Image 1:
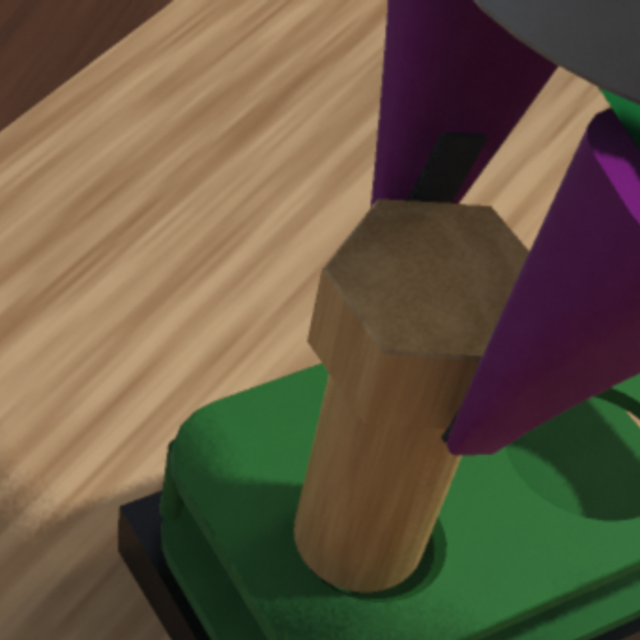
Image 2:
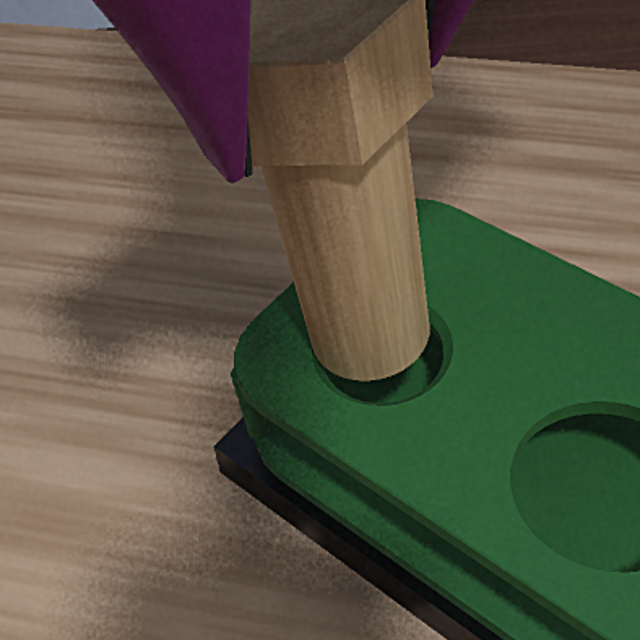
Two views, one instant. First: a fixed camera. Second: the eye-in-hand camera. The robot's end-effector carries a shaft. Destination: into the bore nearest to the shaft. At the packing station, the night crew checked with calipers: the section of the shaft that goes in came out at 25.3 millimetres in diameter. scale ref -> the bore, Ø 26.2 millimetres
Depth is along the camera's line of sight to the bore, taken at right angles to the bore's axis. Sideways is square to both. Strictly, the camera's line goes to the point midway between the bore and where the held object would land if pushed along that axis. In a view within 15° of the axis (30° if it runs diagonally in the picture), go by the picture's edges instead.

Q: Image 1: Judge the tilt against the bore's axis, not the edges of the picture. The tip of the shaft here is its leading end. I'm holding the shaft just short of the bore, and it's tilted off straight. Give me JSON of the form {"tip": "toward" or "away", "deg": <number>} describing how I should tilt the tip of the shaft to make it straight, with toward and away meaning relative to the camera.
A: {"tip": "toward", "deg": 4}
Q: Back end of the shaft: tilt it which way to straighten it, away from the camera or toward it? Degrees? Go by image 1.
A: Away from the camera, 4°
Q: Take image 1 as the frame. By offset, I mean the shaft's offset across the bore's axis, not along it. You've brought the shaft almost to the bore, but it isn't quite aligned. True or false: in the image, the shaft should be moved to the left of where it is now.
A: False
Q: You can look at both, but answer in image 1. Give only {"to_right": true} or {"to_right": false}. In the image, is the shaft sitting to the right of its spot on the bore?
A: {"to_right": false}
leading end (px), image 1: x=358, y=534
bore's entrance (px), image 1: x=370, y=536
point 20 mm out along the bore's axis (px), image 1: x=391, y=477
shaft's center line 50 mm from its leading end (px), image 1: x=406, y=383
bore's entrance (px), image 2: x=382, y=347
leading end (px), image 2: x=369, y=332
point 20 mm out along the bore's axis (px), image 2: x=377, y=284
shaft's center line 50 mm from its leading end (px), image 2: x=332, y=146
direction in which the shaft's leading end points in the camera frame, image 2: [0.18, 0.55, 0.81]
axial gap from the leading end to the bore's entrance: 2.5 mm
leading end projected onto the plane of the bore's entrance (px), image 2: x=370, y=339
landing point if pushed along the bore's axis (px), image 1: x=356, y=541
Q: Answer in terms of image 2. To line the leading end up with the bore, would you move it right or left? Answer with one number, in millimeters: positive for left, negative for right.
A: -2.3
